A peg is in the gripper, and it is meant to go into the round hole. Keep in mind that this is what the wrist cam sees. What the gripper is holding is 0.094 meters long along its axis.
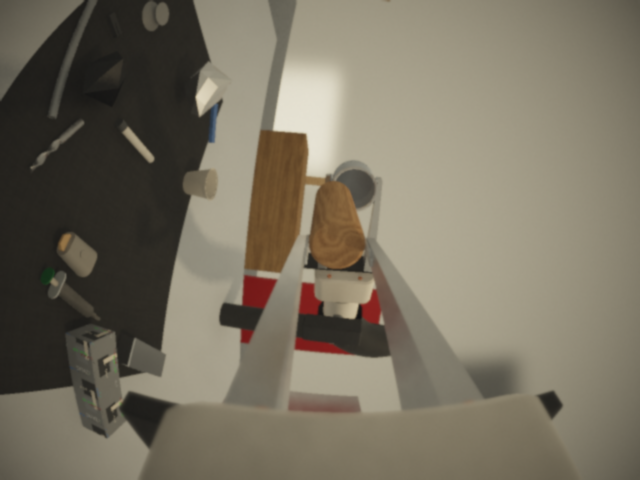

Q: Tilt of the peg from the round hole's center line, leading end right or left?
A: left

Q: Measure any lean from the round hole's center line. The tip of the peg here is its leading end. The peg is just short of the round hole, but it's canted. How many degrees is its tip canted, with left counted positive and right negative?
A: +3.6°

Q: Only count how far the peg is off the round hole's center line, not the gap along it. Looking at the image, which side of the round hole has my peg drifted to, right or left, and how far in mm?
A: Left, 17 mm

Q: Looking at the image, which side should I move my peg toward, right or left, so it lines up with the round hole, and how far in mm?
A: Right, 17 mm

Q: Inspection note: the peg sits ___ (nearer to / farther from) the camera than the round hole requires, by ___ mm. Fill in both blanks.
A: Farther from, 7 mm

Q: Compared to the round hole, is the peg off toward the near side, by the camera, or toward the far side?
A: Toward the far side, 7 mm.

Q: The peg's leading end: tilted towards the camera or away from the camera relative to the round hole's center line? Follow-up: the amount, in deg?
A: away, 2.0°

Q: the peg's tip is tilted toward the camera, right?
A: no

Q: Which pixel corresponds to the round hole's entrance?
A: (354,189)

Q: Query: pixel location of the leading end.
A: (333,198)

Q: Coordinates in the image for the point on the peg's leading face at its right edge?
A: (348,198)

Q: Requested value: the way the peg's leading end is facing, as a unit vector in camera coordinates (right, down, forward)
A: [0.02, -0.39, 0.92]

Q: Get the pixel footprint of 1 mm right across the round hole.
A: 1.2

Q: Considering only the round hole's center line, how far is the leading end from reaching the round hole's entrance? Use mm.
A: Hard to tell from nearly end-on: roughly 0 to 8 mm. A look from the side would settle it.

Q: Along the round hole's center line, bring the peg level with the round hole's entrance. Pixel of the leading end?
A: (333,197)
